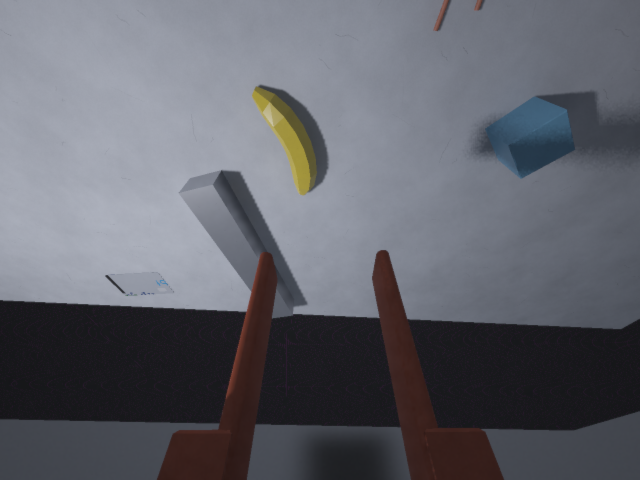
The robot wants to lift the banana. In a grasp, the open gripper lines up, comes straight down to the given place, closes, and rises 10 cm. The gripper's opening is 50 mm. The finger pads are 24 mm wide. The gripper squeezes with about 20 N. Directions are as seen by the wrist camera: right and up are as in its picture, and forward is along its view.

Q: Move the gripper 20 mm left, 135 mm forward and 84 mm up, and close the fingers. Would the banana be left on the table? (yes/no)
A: no

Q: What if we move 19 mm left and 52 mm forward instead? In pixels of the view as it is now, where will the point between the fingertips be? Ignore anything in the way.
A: (296, 258)

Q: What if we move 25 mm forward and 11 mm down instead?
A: (323, 279)

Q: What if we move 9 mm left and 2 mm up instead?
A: (306, 263)

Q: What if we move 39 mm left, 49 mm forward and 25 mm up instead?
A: (267, 223)
